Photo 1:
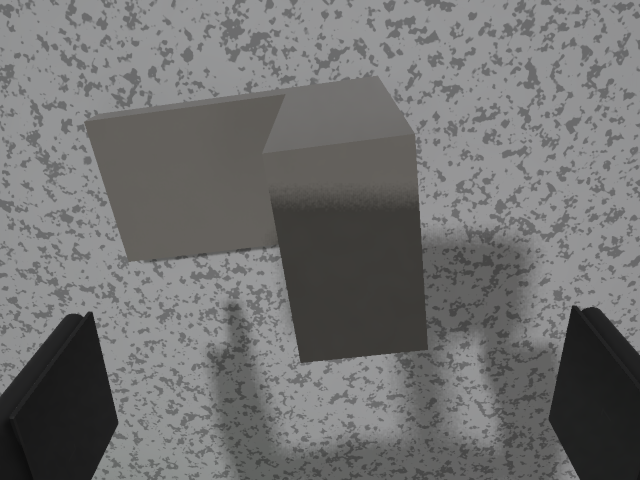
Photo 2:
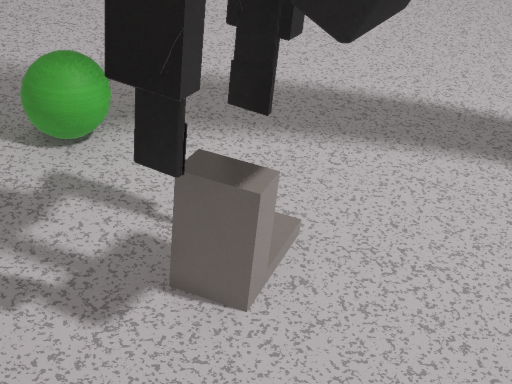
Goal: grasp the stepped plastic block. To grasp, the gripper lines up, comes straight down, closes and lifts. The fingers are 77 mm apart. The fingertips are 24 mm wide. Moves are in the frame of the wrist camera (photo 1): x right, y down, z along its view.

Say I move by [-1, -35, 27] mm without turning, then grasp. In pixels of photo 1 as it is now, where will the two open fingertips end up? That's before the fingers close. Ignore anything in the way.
[151, 182] and [500, 177]

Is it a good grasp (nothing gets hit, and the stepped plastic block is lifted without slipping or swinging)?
Yes

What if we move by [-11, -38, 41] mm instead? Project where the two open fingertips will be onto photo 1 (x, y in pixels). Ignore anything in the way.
[129, 175] and [439, 170]

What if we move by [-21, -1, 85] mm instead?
[146, 303] and [379, 300]

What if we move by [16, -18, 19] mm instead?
[220, 260] and [595, 254]

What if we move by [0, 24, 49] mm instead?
[181, 413] and [474, 411]
